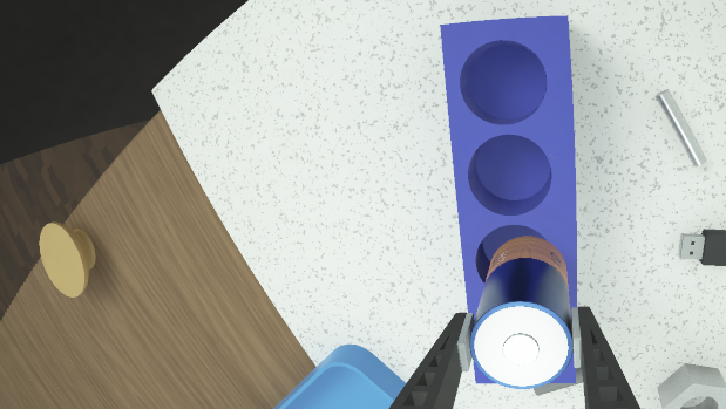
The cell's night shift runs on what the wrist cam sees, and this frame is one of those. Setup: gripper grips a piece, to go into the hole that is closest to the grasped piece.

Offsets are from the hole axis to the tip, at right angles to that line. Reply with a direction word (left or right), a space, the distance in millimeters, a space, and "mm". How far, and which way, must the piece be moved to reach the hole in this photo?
left 6.1 mm
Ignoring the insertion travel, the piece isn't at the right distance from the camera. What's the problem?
It's too far from the camera.
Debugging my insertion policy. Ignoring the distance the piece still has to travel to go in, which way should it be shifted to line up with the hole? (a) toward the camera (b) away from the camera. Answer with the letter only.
a
